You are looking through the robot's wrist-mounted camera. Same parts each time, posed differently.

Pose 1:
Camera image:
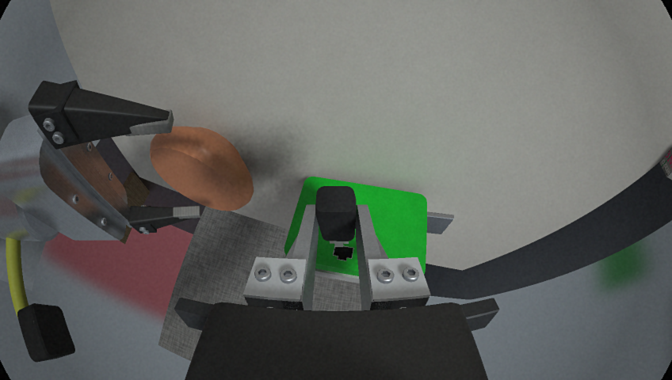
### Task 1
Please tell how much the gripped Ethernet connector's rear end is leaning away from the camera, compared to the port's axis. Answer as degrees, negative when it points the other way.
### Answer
0
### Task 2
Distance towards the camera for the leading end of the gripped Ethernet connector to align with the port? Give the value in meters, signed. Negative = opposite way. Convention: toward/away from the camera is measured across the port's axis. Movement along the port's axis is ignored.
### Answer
0.004
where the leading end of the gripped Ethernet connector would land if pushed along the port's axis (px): (339, 246)

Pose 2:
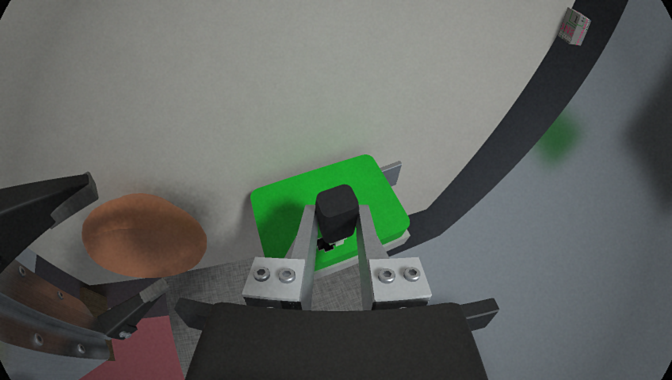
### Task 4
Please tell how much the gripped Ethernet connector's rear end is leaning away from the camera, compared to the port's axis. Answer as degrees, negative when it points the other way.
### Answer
-1
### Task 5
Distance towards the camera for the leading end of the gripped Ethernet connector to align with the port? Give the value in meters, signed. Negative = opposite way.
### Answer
0.002
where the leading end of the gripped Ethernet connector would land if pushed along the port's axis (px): (336, 239)
